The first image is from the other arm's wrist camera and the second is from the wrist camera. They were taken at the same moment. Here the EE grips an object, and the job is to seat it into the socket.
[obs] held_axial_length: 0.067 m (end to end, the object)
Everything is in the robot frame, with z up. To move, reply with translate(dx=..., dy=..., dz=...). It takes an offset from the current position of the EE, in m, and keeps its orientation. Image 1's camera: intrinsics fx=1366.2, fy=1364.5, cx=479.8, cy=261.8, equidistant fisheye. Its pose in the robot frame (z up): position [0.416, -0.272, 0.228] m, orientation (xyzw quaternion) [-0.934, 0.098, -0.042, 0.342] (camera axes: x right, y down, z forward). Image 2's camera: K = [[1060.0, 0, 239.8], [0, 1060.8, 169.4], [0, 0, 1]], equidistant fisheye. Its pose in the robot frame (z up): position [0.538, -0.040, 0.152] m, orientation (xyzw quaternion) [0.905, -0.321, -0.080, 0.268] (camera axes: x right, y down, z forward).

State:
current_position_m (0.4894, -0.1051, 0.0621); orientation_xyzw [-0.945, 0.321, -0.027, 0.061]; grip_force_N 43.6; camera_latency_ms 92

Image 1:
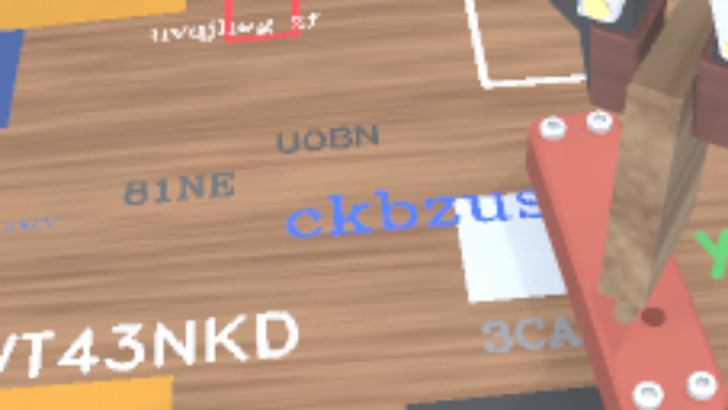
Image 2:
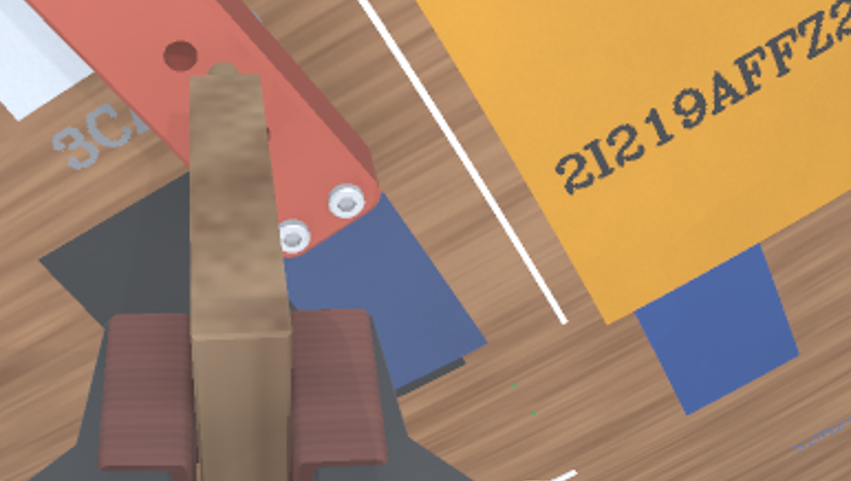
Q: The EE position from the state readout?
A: (0.4894, -0.1051, 0.0621)
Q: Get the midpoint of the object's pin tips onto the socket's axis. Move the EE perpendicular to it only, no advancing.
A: translate(dx=0.0014, dy=0.0033, dz=0.0000)
